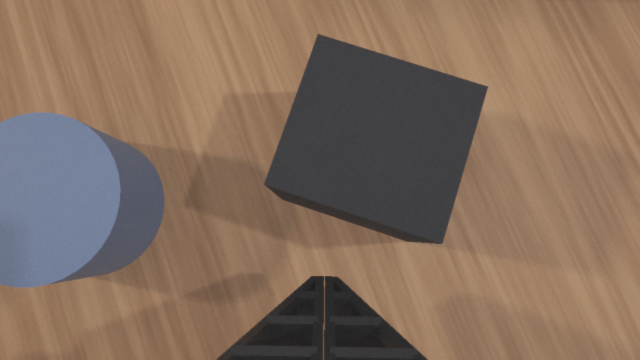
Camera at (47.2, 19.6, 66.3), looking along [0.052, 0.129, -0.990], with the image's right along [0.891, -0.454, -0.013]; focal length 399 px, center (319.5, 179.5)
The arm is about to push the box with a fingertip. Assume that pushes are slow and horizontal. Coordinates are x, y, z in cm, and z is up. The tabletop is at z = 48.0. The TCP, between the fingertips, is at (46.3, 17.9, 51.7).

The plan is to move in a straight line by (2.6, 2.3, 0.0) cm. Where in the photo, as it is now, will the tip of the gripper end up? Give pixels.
(357, 196)

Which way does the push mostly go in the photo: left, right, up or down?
up

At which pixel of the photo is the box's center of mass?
(368, 152)

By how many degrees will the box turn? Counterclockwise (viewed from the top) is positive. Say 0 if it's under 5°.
0
